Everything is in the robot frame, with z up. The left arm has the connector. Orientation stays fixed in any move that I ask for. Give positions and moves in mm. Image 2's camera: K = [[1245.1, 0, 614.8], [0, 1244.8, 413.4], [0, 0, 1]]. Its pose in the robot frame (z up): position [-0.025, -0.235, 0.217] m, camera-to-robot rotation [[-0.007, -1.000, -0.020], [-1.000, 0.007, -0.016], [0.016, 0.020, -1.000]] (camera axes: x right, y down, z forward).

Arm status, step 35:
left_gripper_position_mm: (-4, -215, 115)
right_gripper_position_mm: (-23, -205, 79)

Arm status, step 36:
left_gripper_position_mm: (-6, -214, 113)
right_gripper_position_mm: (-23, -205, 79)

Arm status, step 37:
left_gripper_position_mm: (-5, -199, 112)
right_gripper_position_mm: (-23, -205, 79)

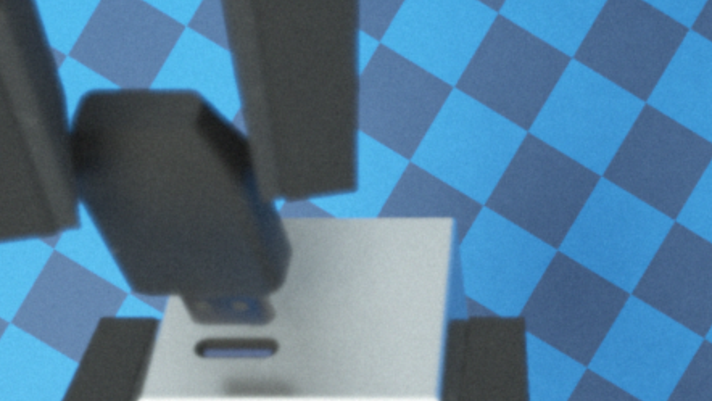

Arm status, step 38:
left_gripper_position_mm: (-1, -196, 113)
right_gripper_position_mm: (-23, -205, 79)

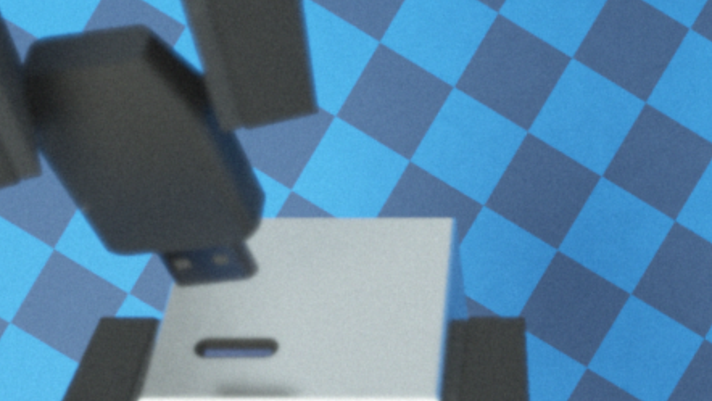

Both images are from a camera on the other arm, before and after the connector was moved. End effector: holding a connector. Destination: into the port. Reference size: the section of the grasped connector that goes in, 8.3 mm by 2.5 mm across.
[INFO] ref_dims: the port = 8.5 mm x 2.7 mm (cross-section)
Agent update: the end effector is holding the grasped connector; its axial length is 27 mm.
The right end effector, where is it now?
(-23, -205, 79)

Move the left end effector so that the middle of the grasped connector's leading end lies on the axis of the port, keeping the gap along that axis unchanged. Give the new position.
(-2, -196, 114)

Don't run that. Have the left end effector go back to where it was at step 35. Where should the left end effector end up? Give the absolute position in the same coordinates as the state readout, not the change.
(-4, -215, 115)

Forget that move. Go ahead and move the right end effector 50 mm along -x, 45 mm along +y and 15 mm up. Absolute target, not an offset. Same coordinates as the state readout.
(-73, -160, 94)
